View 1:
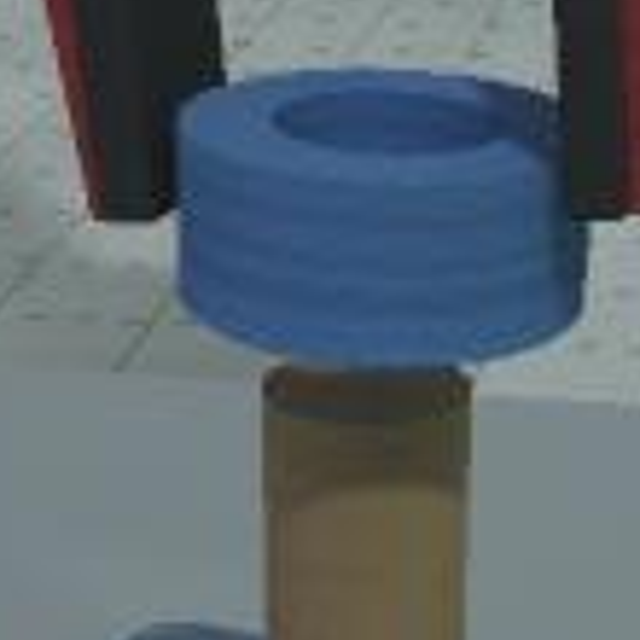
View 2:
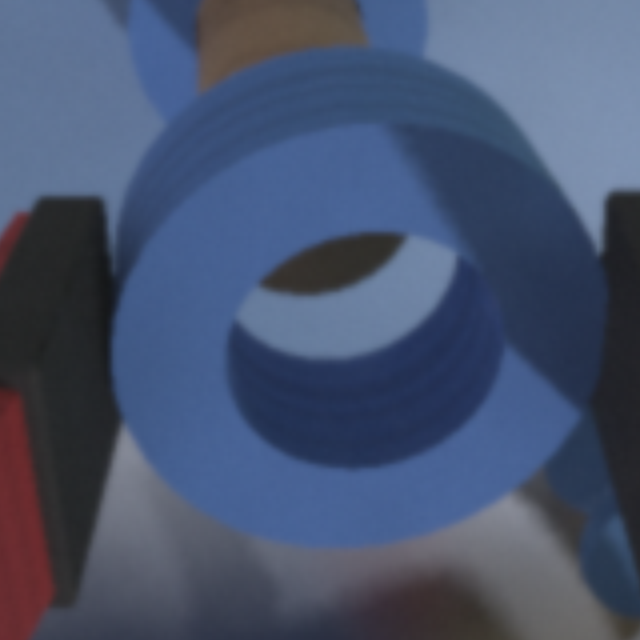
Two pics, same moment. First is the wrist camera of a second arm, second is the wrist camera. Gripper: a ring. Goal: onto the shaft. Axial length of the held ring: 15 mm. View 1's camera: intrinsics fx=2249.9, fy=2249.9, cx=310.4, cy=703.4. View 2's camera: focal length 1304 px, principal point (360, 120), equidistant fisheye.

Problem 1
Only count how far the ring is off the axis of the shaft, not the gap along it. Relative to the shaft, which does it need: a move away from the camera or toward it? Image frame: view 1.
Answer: away
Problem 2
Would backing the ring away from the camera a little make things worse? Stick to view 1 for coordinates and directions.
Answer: No
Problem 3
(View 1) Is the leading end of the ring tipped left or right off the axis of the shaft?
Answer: left
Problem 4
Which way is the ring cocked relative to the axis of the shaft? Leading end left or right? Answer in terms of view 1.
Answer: left
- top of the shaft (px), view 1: (366, 385)
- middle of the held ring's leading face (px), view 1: (380, 294)
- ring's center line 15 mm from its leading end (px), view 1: (388, 123)
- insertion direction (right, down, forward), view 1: [0.01, 0.87, 0.49]
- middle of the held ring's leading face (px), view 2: (337, 254)
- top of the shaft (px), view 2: (309, 200)
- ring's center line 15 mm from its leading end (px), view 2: (366, 356)
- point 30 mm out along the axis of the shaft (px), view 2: (346, 402)
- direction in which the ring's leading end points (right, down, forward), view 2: [-0.15, -0.38, 0.91]
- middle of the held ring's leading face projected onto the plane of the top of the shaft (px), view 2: (326, 205)
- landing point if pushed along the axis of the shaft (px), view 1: (379, 389)
